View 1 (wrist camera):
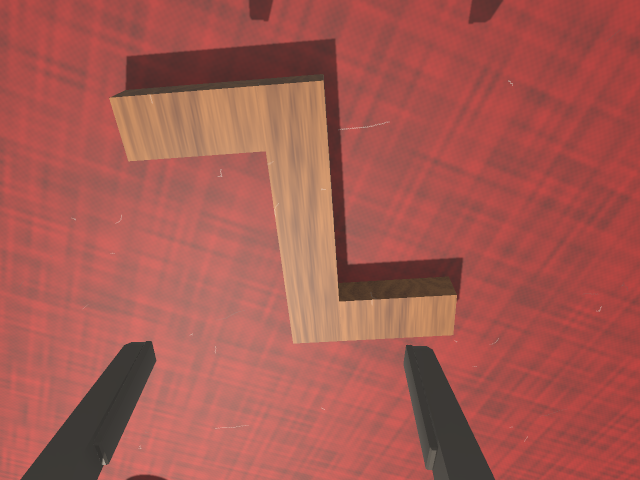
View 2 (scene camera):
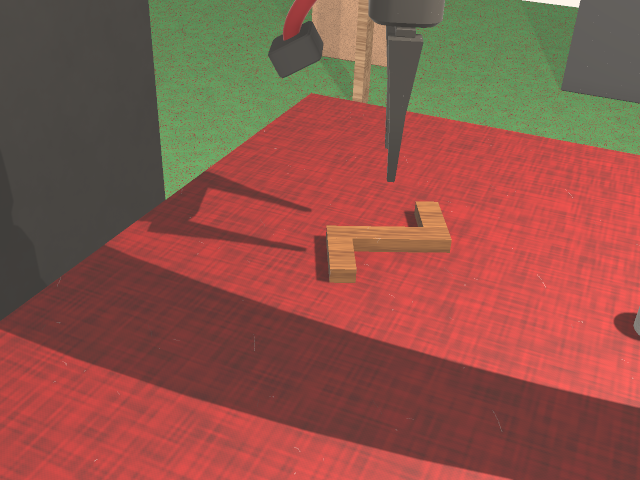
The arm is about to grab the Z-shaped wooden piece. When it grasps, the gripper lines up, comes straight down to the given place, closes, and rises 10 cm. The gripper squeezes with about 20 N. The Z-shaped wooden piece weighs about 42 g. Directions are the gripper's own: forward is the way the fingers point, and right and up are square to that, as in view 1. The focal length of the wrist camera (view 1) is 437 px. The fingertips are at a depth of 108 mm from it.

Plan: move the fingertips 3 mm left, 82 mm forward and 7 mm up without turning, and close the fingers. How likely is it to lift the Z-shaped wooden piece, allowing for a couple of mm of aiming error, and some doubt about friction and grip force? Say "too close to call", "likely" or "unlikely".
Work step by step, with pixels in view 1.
Open fingertips: (214, 192) and (367, 194)
Their height above the table: 4 mm
Way in: clear.
The fingers overlap it by 10 mm from their tips.
Width at the pads: 23 mm
Once gripped, the pads press on it about 5° from head-on.
Weight: about 42 g
Center of mass: (306, 225), 13 mm horizontally from the middle of where it's gripped
The pads can hold that.
Answer: likely
